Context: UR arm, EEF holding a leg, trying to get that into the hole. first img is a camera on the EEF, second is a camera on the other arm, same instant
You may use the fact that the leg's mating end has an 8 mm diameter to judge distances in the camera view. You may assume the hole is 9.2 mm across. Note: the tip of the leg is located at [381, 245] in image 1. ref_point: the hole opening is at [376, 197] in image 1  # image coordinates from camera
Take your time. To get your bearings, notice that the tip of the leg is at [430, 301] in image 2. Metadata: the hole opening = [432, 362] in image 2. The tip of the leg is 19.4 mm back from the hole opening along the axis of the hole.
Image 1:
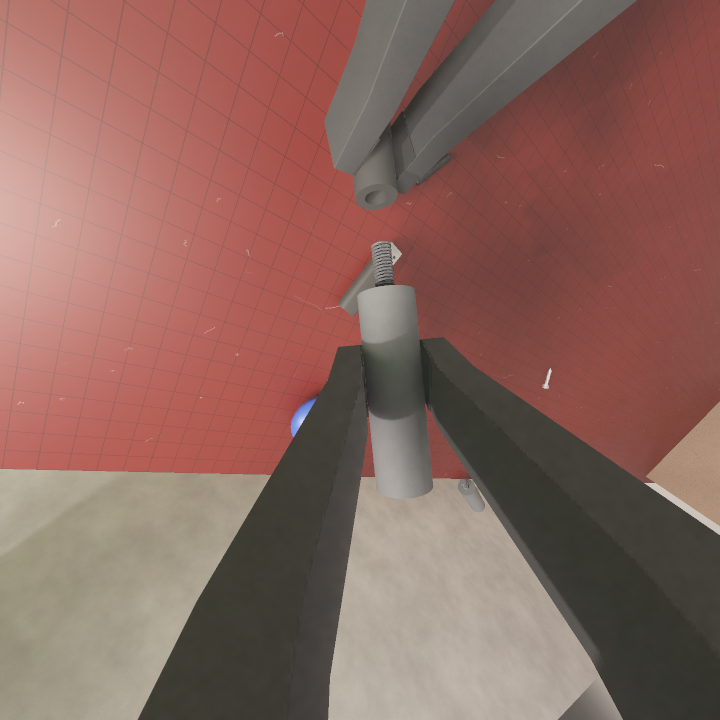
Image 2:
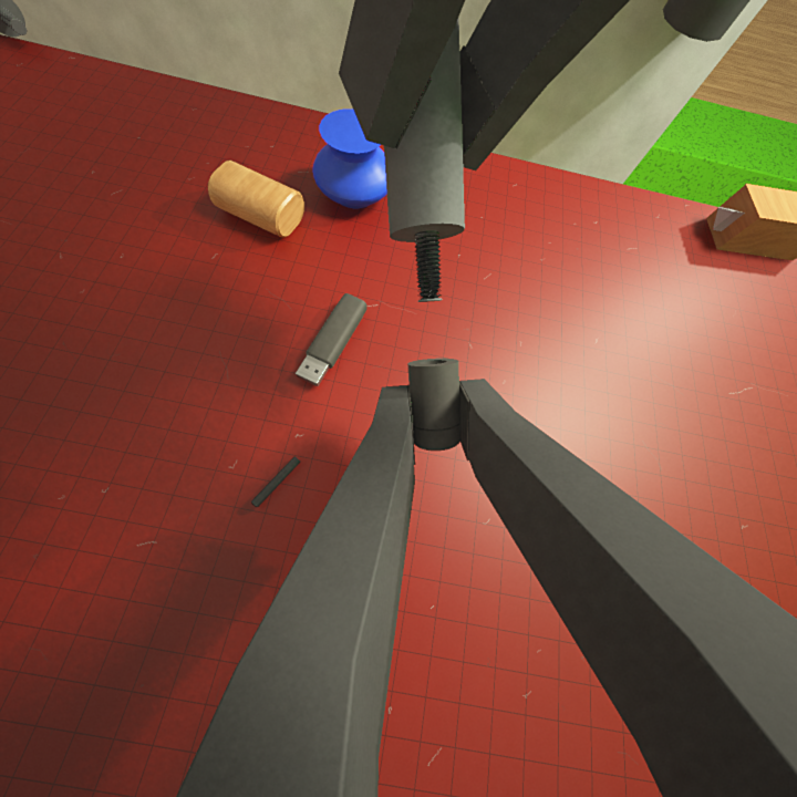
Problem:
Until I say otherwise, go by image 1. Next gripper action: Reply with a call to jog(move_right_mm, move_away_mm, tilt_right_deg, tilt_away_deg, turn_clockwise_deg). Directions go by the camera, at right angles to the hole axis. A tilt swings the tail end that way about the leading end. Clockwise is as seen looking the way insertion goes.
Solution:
jog(0.0, 0.0, 0, 0, 0)
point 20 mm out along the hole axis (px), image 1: [381, 246]
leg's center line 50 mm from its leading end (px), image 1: [393, 371]
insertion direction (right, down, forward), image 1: [-0.09, -0.99, 0.05]
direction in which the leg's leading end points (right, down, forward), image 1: [-0.09, -0.99, 0.05]
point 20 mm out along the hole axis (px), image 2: [429, 299]
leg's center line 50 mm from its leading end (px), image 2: [421, 114]
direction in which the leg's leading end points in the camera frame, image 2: [0.07, 0.96, 0.25]
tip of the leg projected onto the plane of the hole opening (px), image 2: [432, 362]
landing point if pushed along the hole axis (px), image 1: [376, 197]
